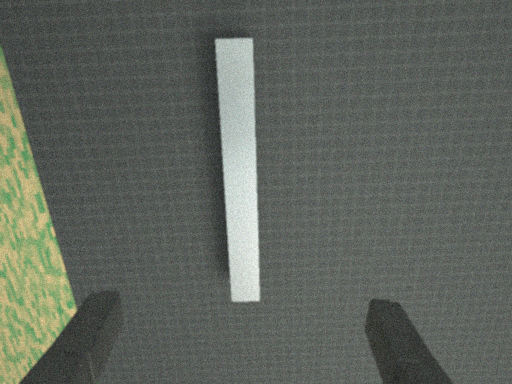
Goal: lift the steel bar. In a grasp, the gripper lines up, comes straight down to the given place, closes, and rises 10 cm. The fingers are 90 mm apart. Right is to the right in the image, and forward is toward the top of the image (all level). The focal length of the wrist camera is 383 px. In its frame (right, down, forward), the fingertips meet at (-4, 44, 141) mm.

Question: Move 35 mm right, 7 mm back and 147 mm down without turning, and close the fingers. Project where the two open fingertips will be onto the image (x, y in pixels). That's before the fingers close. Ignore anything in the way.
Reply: (235, 177) and (359, 181)

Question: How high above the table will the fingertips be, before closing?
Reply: 6 mm

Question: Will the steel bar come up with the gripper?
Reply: No.
